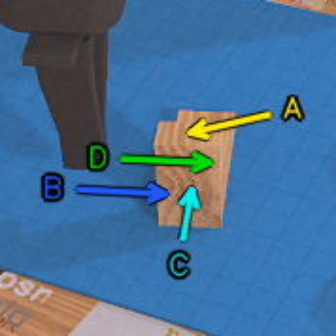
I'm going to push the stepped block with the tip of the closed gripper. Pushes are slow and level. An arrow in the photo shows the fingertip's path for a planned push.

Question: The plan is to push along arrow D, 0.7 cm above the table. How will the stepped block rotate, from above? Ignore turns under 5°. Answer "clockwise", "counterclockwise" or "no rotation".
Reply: clockwise
